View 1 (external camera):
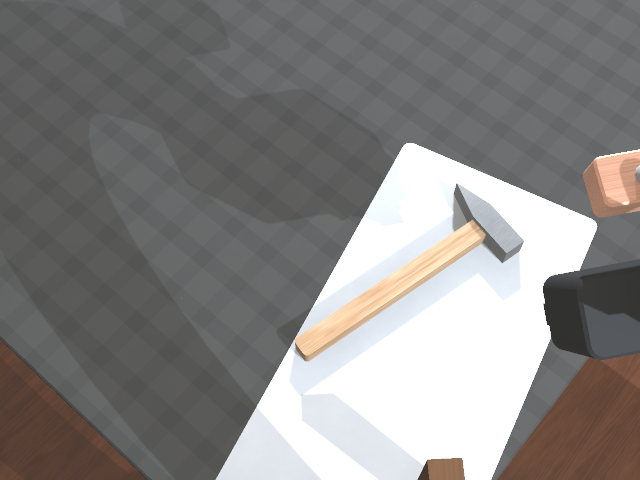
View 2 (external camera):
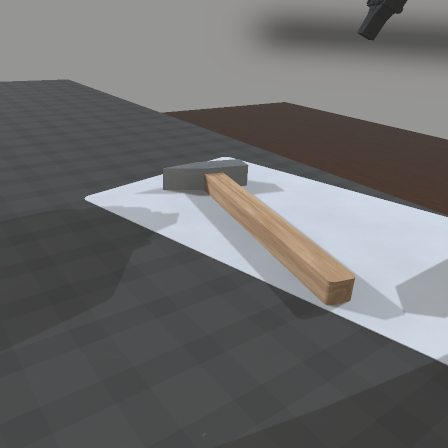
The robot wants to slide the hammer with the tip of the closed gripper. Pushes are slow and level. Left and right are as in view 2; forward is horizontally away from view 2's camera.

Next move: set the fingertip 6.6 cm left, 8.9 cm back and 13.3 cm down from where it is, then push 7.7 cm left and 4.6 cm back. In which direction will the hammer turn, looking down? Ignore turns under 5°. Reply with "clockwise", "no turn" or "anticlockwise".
clockwise
